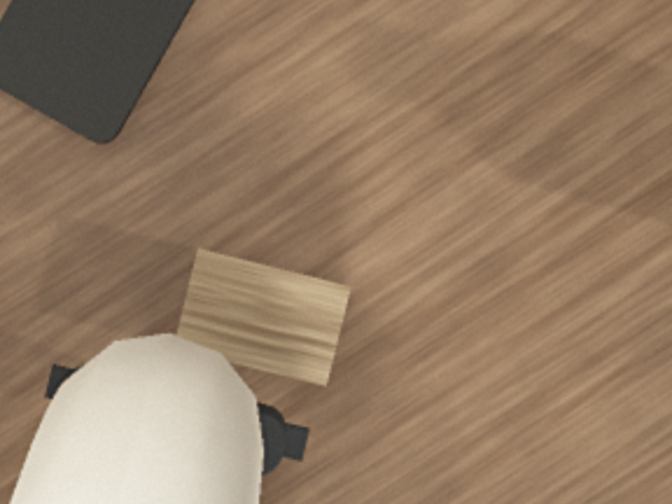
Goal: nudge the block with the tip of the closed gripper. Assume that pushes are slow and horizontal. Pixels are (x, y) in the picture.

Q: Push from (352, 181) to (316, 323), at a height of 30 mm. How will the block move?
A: It slides, and turns clockwise by about 25° (seen from above).

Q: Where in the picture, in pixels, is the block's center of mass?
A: (262, 316)

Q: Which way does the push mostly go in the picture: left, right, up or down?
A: down
